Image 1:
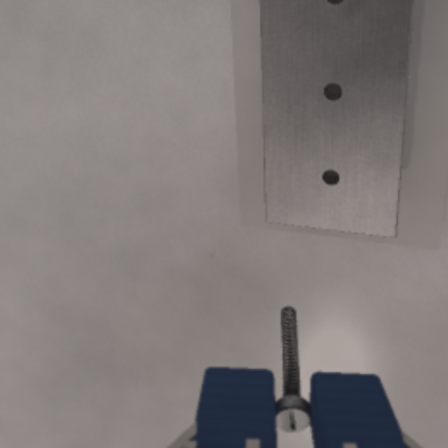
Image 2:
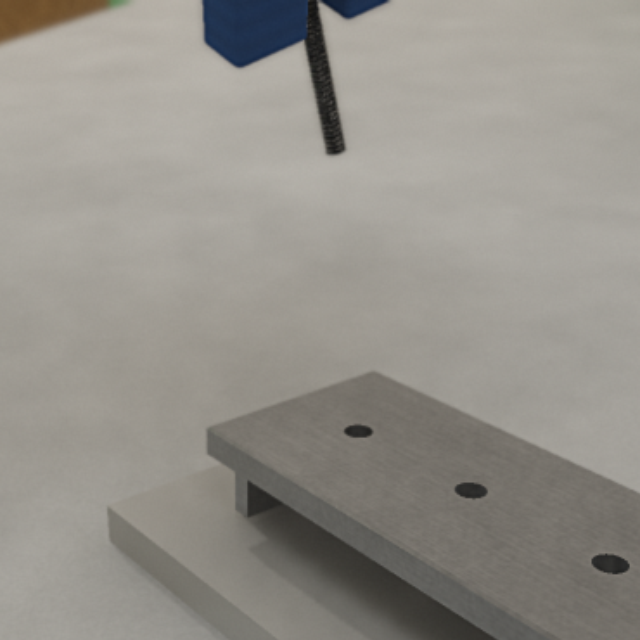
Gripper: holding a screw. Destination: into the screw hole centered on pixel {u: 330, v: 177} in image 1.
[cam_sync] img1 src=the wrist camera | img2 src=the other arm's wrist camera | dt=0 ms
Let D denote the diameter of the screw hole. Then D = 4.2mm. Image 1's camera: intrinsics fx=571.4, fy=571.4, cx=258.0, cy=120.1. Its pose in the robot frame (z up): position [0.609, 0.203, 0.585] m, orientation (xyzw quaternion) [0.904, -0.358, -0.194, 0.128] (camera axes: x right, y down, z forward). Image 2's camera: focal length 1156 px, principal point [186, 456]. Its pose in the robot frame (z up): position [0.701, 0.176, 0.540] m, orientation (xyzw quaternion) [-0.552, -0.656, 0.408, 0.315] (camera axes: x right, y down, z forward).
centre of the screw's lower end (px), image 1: [288, 311]
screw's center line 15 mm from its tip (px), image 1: [290, 378]
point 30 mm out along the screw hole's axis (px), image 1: [307, 250]
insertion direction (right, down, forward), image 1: [0.26, -0.37, 0.89]
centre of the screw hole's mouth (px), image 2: [358, 431]
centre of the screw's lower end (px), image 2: [336, 152]
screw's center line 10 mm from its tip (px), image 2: [321, 78]
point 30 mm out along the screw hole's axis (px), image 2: [366, 225]
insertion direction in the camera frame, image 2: [0.04, 0.88, 0.47]
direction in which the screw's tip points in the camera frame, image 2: [0.25, 0.80, 0.54]
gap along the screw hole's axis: 37.6 mm
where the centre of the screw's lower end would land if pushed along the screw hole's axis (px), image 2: [330, 406]
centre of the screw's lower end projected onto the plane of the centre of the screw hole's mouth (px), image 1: [321, 208]

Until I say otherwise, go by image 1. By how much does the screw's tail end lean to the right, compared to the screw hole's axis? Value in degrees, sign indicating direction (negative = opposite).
14

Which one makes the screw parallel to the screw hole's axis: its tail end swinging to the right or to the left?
left

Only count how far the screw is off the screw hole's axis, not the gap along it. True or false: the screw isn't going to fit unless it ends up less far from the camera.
True

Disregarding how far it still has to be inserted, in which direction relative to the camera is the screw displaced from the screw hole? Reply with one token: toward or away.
away

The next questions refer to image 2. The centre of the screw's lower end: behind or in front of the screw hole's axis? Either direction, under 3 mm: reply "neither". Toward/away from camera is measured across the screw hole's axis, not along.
behind
